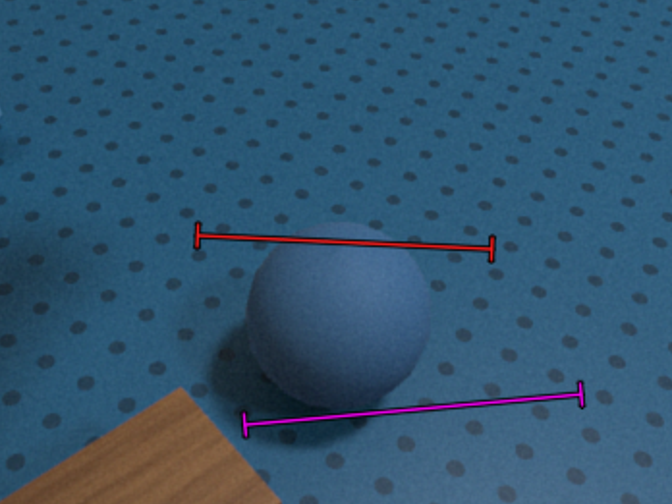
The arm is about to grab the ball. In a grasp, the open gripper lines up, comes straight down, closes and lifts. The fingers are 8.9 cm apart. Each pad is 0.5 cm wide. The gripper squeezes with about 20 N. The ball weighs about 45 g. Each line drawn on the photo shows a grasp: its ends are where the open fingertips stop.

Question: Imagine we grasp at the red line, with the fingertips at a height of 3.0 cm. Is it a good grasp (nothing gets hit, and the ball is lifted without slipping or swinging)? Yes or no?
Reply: No
